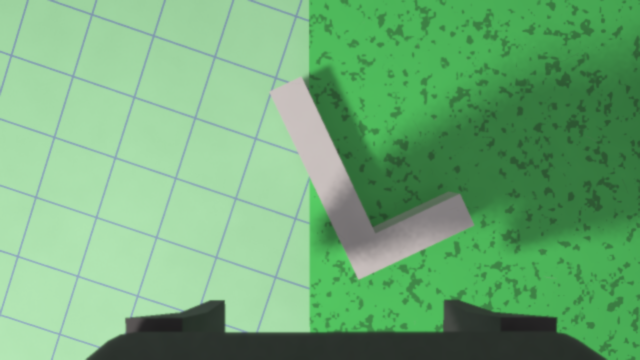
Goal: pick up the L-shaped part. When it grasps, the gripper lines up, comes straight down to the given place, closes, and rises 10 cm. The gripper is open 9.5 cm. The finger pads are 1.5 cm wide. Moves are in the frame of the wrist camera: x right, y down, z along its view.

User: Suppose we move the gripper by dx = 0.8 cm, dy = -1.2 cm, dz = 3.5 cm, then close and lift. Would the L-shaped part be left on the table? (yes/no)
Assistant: yes

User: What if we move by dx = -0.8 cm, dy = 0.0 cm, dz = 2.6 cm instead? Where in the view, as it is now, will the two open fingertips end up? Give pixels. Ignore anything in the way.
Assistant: (222, 296) and (408, 296)

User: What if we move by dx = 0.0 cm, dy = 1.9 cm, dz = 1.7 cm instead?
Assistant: (234, 341) and (430, 341)

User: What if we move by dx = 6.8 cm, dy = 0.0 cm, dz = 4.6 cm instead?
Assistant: (366, 284) and (533, 284)

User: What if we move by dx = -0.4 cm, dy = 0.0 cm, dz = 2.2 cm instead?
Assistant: (229, 299) and (419, 298)

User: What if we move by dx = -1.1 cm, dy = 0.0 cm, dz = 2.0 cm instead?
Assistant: (215, 300) and (407, 300)

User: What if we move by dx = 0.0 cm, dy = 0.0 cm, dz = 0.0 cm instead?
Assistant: (225, 315) and (443, 315)
